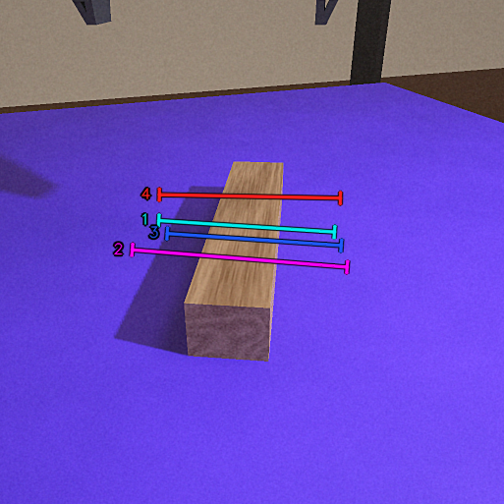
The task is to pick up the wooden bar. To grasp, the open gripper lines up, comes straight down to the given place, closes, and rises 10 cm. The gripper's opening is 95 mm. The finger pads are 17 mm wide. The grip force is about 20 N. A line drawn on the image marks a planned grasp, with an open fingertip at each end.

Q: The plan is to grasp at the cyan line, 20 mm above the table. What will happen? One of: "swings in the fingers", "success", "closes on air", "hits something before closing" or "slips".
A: success
